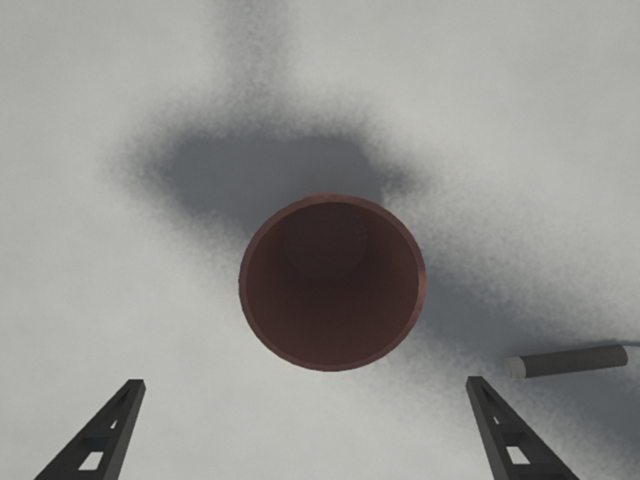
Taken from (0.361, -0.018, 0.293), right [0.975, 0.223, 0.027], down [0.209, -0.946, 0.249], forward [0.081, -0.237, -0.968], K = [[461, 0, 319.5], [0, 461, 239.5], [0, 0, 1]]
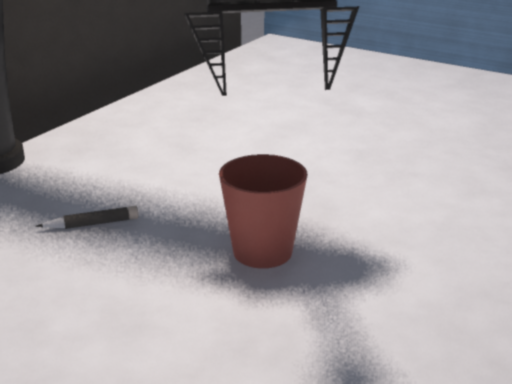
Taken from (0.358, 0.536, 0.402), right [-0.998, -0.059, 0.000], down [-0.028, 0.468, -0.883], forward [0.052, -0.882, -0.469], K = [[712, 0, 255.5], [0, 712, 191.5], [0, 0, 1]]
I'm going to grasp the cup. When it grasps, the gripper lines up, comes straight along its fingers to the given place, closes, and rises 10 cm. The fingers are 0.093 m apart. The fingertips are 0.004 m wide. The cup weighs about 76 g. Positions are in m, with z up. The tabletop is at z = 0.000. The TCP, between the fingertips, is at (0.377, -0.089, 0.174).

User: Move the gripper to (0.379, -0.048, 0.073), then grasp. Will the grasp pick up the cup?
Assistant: No.

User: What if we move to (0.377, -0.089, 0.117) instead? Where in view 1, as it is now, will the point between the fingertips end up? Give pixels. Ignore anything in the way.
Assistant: (307, 306)

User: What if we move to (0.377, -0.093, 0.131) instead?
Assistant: (305, 327)

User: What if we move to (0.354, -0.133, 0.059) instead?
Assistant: (249, 329)

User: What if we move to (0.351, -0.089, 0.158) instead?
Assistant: (227, 339)

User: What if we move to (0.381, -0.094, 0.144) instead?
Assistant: (316, 349)

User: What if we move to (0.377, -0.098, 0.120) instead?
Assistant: (302, 328)

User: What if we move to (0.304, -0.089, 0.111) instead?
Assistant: (134, 265)
